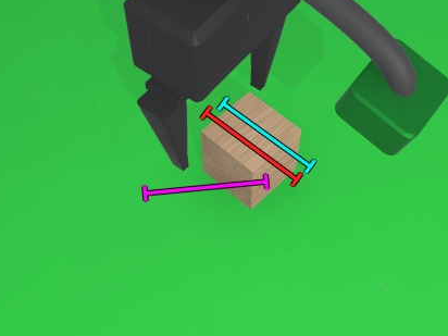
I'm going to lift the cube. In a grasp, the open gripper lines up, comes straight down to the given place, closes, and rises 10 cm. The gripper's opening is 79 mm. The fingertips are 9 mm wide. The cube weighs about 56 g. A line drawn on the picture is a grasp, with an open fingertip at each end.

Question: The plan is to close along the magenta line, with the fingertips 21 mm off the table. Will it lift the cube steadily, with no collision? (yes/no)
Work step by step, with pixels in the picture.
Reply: Open fingertips: (145, 193) and (266, 181)
Way in: a finger hits the cube at (268, 159).
Answer: no
